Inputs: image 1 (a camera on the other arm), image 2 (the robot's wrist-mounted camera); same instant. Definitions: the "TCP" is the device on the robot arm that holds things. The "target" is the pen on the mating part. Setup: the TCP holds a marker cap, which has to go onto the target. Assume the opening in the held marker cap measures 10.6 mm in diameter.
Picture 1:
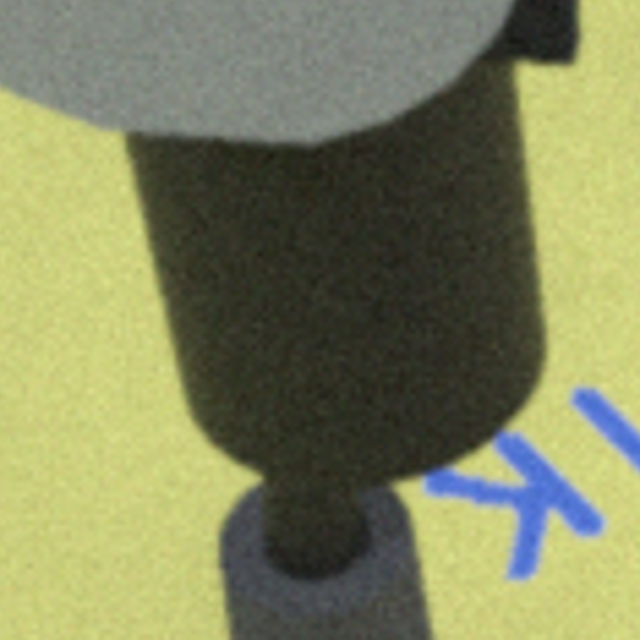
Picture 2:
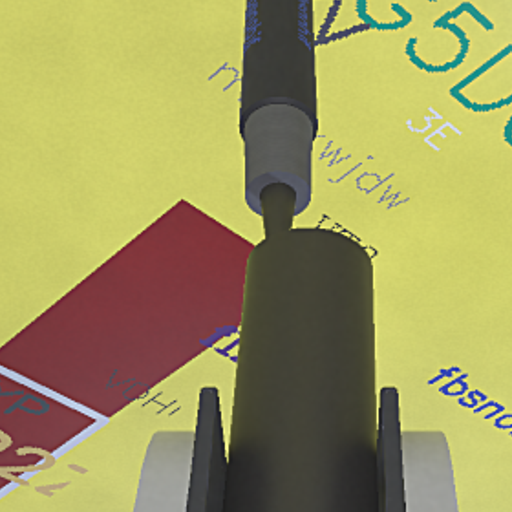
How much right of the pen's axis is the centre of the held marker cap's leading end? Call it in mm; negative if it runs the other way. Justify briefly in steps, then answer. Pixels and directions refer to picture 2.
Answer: Leading end at [309, 267], pen at [277, 245]
Gap along the axis ≈ 7.5 mm
Pushed straight on, it lands at [308, 219]
Its miss has a component of 30.9 px right
Scale that way ≈ 8.59 px/mm
Offset = 30.9 / 8.59 = 3.6 mm
Answer: 3.6
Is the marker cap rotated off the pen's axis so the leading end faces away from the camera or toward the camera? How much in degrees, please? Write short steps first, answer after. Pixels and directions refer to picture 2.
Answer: If it were straight, the marker cap would be seen about 48° from end-on
It's seen about 50° from end-on
Its back end leans 50 - 48 = 2° away from the camera, so its leading end points toward the camera
Answer: toward, 2 degrees
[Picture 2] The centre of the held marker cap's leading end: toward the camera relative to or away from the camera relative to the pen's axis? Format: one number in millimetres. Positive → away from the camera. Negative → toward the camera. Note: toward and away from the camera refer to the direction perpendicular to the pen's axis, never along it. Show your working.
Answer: Picture 2: leading end at [309, 267], pen at [277, 245]
Picture 1: leading end at [366, 360], pen at [295, 407]
Let g be the gap along the axis, d the offset away from picture 2's camera, and s the offset to the right in picture 2
s ≈ 3.6 mm
In picture 2 it looks 2.4 mm out along the axis: 0.72 g + 0.69 d - 0.01 s = 2.4
In picture 1 it looks 2.9 mm across the axis (right is positive): -0.94 d - 0.33 s = 2.9
Solving: g = 7.6 mm, d = -4.3 mm
Answer: -4.3
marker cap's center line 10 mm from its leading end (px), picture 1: [331, 163]
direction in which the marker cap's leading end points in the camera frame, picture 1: [0.02, 0.72, 0.70]
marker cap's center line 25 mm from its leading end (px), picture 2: [302, 484]
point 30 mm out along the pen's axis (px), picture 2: [276, 479]
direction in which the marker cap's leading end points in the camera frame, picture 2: [0.01, -0.66, 0.75]
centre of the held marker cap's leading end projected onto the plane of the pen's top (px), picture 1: [382, 486]
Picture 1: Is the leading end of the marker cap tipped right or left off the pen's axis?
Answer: right
